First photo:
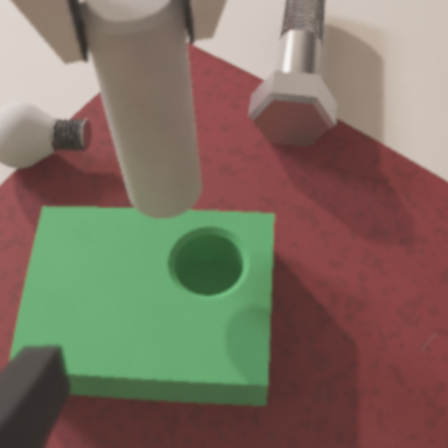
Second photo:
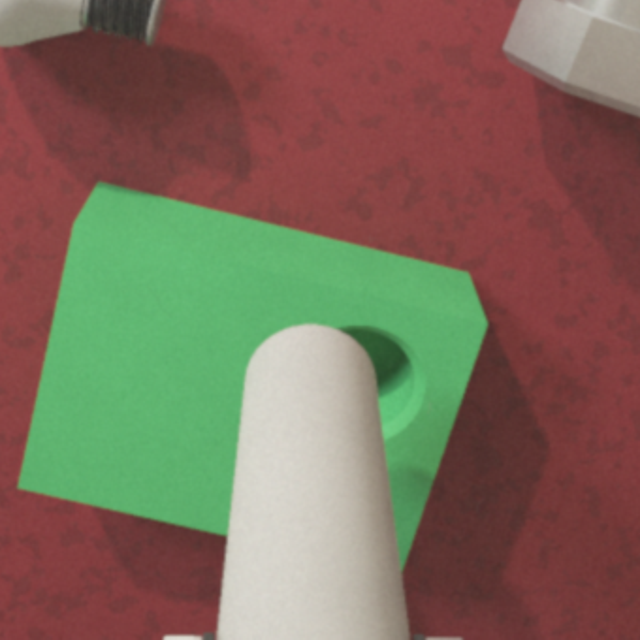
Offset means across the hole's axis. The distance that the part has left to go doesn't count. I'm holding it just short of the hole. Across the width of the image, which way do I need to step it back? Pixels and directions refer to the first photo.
To the right.
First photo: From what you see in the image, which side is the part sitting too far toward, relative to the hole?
The left
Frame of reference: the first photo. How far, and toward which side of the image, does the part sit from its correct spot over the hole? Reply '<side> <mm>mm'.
left 10.1mm
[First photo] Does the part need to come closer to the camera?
Yes.
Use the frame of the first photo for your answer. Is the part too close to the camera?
No.
